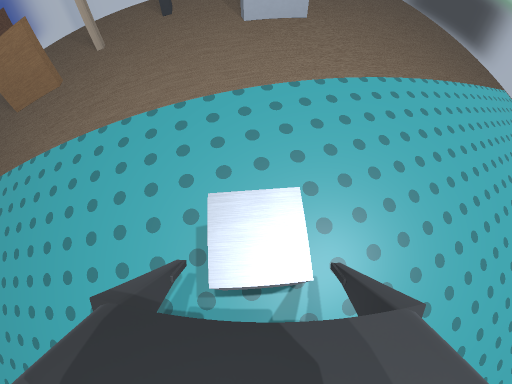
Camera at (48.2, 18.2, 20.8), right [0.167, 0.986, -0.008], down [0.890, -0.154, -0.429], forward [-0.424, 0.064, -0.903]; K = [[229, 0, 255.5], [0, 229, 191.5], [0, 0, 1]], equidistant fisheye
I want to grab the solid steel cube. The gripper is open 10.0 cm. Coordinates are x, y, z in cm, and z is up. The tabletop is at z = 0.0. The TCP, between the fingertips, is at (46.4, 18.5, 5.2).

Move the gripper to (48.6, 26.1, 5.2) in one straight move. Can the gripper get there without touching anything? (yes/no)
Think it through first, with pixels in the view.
Path of the gripper's tip: (258, 266) to (367, 272)
Height above the table: 5.2 cm to 5.2 cm
After 1.9 cm, a finger hits the solid steel cube at (212, 264).
Answer: no

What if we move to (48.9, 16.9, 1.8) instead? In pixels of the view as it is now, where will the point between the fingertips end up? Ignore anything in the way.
(244, 304)

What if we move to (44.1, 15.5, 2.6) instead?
(216, 247)
